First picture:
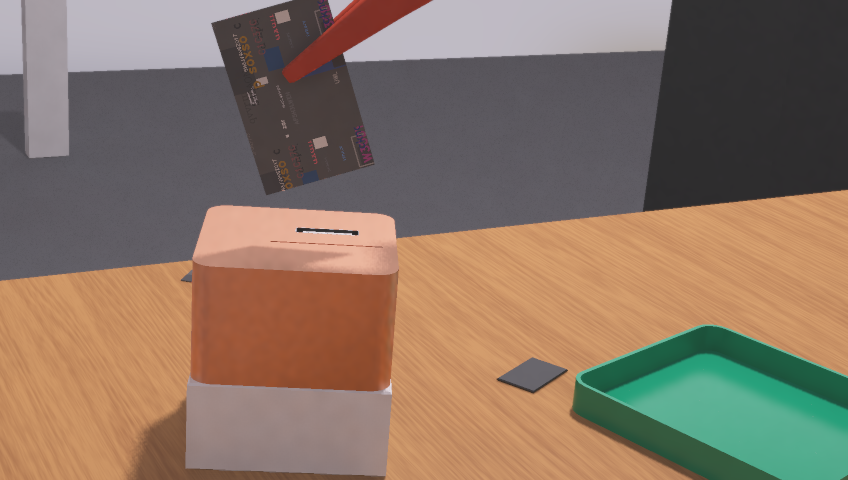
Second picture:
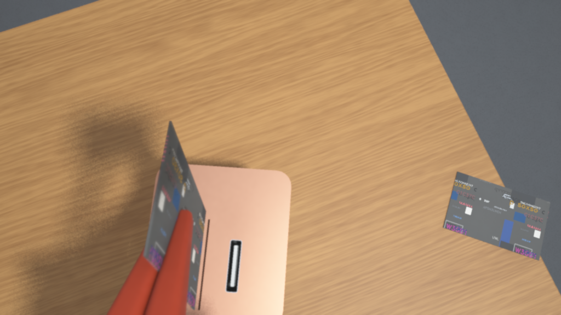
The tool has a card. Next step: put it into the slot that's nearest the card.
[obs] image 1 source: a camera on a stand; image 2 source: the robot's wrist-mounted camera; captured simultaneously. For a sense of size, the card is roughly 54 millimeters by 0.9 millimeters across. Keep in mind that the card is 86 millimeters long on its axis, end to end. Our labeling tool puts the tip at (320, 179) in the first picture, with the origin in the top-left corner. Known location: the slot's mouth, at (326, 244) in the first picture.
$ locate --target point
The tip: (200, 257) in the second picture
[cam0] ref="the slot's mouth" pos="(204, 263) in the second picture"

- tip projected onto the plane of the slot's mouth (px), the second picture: (210, 256)
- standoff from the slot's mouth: 31 mm
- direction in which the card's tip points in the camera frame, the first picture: [0.25, 0.90, 0.36]
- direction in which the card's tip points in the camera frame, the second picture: [0.00, 0.53, 0.85]
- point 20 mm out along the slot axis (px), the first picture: (328, 205)
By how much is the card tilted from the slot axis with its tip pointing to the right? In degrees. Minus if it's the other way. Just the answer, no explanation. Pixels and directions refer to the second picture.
-0.2
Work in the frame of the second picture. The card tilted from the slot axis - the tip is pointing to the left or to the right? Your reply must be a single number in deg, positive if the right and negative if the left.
-0.2
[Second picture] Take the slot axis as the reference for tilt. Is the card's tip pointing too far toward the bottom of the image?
Yes
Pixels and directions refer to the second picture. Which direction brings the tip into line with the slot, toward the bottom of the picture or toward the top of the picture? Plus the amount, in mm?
4 mm down
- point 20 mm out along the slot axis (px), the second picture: (197, 264)
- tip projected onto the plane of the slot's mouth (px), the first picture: (317, 241)
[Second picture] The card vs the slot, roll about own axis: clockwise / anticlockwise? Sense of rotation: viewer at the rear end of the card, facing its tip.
anticlockwise
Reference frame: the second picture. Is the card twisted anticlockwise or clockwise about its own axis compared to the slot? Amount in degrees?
3.8° anticlockwise
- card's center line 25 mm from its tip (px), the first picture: (305, 131)
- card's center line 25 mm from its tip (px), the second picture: (191, 241)
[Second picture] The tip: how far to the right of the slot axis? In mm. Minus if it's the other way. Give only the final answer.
4
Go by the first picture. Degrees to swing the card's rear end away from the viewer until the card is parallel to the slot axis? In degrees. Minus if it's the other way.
1.1
